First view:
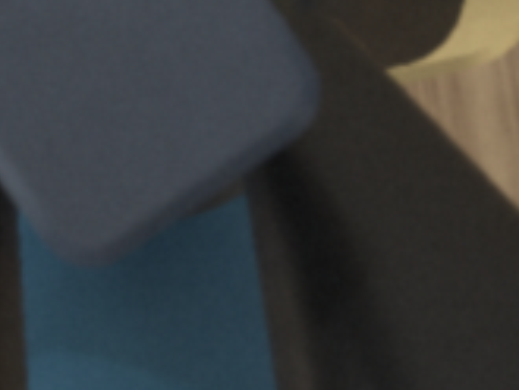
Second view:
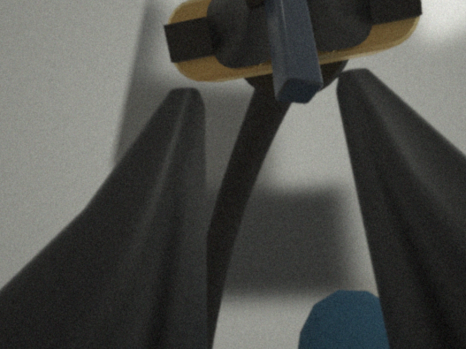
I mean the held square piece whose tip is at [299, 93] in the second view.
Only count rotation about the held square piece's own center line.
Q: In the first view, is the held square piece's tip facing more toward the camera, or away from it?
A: Away
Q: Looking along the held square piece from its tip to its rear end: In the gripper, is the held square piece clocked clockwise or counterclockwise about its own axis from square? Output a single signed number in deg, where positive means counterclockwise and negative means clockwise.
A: -29
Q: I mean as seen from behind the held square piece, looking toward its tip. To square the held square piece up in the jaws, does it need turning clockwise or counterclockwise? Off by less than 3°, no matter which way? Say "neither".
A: Clockwise
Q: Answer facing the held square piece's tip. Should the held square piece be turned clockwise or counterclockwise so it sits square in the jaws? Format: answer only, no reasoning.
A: Counterclockwise
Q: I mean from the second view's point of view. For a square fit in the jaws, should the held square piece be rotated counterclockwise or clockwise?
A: Counterclockwise
